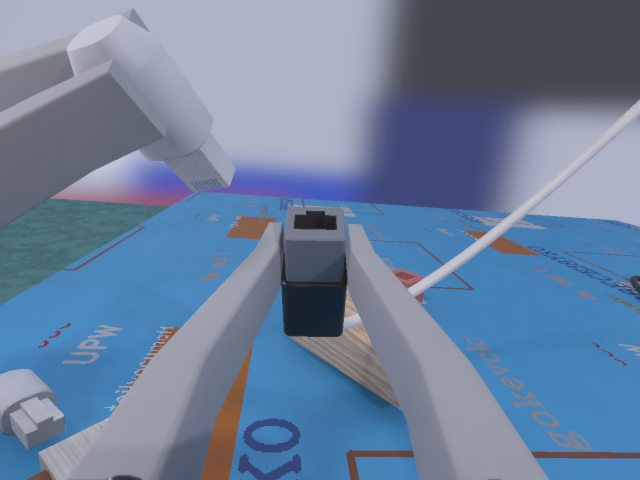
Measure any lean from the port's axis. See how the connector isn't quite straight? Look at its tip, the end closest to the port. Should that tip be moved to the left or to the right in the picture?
Left
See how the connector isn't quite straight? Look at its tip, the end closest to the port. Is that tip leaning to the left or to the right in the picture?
Right
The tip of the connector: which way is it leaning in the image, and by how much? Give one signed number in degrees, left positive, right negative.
-22°
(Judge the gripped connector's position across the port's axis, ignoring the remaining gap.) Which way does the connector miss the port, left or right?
left
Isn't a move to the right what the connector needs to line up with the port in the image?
Yes
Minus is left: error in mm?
-26.9 mm
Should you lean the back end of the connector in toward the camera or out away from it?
away
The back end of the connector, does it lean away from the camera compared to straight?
No
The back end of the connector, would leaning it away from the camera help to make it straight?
Yes
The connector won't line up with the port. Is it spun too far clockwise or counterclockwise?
It's spun 10° too far clockwise.
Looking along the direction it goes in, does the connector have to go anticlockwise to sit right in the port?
Yes
